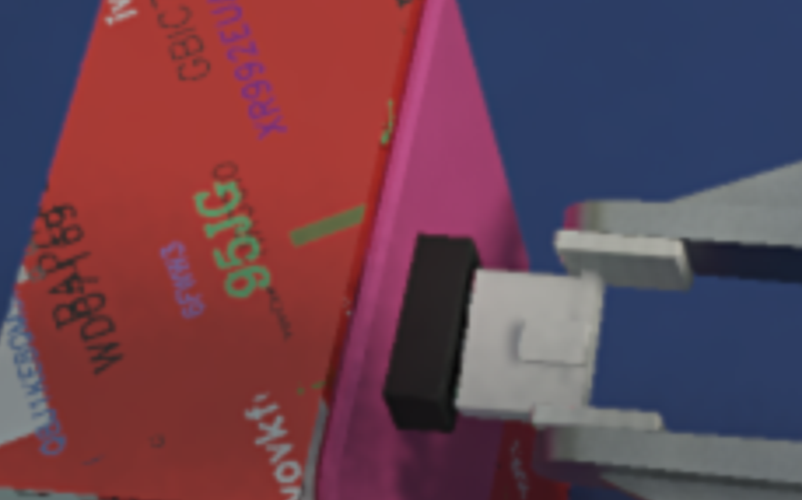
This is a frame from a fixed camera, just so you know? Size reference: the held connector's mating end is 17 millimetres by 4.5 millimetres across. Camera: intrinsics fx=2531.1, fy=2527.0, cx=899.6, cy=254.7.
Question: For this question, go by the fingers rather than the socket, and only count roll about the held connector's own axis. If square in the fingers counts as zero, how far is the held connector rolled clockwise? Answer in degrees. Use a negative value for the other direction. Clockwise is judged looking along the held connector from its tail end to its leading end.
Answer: 0
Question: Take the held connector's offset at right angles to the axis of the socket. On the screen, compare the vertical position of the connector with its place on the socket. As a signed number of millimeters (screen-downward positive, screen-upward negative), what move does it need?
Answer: -0.8 mm
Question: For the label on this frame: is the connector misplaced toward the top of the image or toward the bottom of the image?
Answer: Bottom
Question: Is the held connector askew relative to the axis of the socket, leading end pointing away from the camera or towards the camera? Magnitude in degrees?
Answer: 0°
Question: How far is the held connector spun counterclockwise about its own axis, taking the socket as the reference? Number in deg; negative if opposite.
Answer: 12
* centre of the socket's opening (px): [464, 334]
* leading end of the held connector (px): [468, 342]
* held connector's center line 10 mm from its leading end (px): [551, 348]
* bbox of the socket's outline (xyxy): [447, 261, 480, 409]
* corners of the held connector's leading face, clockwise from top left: [474, 268], [481, 279], [461, 416], [454, 406]
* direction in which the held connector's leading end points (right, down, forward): [-1.00, -0.08, 0.06]
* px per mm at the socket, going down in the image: 8.4
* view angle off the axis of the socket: 77°
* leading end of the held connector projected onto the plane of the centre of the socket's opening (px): [460, 341]
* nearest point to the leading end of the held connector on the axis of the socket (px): [472, 335]
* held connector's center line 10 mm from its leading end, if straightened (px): [551, 348]
